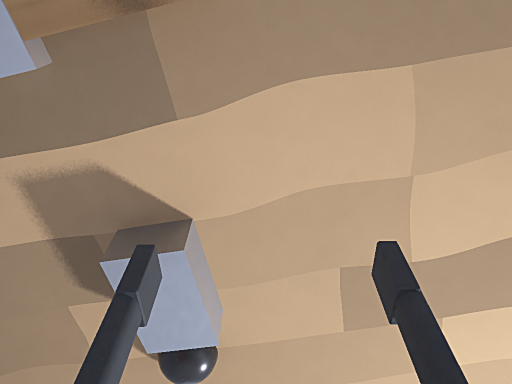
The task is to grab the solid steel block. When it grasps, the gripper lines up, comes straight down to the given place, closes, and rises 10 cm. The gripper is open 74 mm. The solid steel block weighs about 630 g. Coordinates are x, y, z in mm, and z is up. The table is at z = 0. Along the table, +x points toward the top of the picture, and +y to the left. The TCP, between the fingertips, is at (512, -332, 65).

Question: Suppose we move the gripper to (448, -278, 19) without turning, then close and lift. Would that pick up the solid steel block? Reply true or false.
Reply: true

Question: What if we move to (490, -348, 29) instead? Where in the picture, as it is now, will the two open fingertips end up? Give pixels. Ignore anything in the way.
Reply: (217, 246) and (378, 244)

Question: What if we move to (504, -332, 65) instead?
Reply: (162, 278) and (370, 275)
